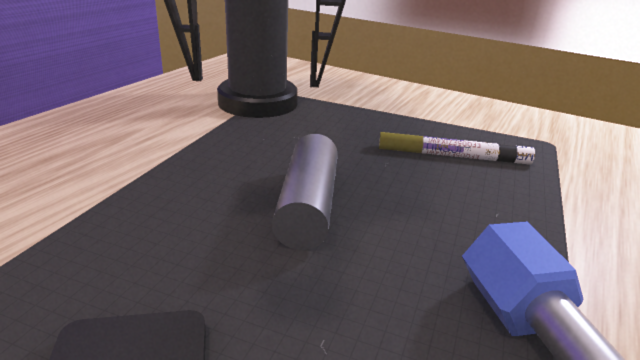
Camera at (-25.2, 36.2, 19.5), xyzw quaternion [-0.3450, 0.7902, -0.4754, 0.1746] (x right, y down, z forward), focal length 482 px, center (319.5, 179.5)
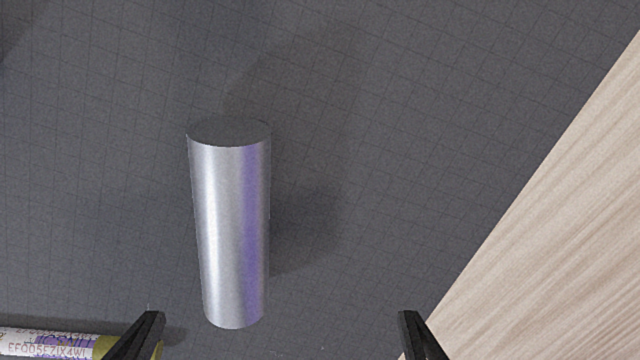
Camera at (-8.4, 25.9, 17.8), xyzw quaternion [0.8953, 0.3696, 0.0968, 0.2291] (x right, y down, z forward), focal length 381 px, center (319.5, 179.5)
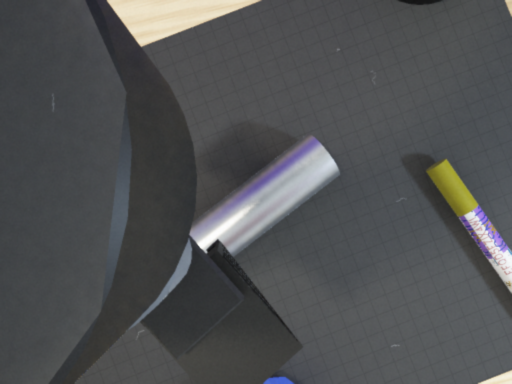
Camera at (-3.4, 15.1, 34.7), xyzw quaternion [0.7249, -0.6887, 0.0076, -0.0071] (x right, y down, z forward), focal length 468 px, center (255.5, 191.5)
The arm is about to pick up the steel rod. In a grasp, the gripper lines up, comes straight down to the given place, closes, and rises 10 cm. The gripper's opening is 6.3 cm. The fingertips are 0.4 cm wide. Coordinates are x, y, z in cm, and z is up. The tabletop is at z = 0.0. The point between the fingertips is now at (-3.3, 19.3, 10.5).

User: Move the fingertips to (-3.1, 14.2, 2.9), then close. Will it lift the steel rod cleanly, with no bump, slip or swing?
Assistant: No.
